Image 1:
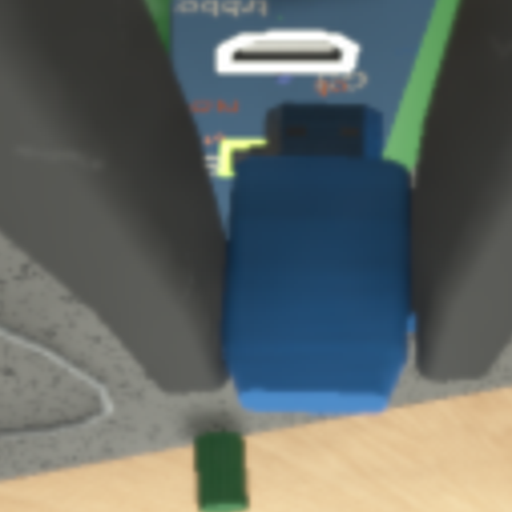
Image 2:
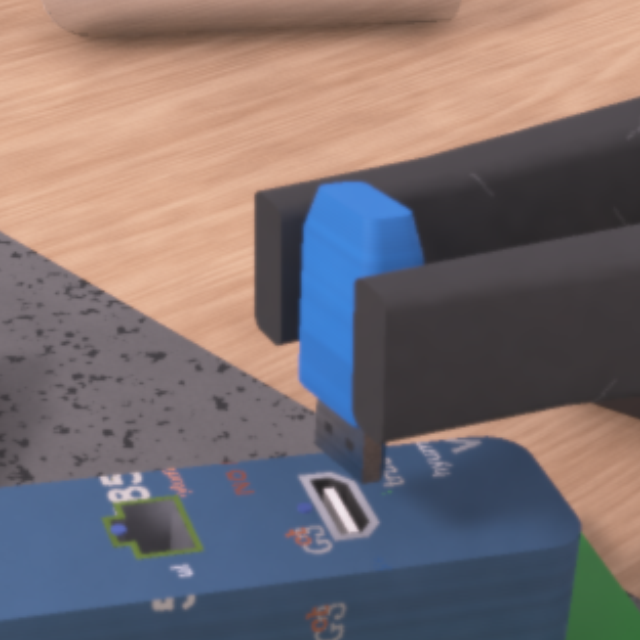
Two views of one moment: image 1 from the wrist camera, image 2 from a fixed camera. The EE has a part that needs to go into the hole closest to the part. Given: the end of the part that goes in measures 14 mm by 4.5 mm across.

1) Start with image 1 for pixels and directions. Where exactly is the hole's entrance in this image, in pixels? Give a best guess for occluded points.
(288, 52)
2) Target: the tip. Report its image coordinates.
(324, 112)
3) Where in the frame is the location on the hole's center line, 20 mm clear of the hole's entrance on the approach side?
(301, 190)
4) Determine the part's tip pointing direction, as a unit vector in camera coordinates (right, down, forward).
[0.04, -0.96, 0.28]
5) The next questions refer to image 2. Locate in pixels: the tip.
(352, 462)
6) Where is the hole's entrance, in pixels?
(341, 504)
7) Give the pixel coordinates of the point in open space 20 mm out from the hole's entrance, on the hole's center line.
(353, 377)
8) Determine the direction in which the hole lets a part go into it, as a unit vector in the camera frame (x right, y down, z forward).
[-0.12, 0.90, 0.41]
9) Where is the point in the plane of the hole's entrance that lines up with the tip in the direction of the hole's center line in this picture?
(347, 519)
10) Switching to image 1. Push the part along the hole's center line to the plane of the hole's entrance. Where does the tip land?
(317, 53)
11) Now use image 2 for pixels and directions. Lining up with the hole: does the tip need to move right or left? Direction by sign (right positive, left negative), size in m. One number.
-0.0010
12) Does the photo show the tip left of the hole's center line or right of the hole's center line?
right
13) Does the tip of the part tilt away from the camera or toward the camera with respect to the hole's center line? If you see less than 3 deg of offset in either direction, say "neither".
toward
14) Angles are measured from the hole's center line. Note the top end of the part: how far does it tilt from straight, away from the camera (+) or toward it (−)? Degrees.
7°
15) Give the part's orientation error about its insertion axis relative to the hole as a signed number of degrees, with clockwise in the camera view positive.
-8°
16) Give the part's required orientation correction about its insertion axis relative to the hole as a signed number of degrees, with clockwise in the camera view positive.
8°
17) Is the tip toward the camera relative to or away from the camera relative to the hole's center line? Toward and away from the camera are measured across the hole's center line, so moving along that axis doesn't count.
toward
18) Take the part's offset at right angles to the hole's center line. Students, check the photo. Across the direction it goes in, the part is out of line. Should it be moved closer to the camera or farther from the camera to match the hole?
Farther
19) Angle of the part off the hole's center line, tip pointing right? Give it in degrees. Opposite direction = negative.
3
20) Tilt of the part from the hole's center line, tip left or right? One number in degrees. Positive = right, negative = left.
3
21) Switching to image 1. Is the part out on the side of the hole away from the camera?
Yes
